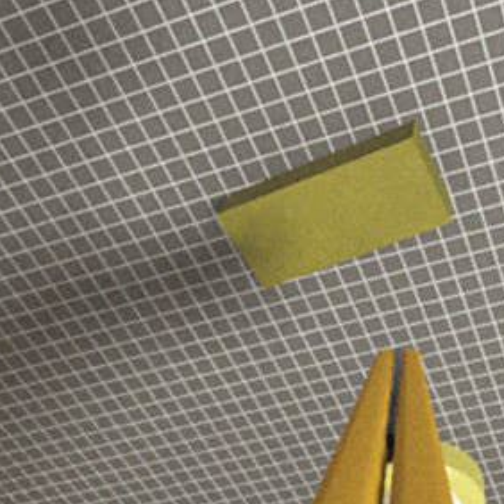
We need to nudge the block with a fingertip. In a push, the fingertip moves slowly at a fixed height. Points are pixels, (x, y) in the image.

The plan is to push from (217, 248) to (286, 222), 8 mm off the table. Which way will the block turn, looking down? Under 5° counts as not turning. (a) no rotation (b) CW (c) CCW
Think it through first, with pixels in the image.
In the image, it goes mostly right.
The center of mass is at (337, 206). Projected to the push's height, it's at (339, 202).
The push's line passes through the center of mass.
Pushing right, through the center of mass, slides it with almost no turn.
Answer: a
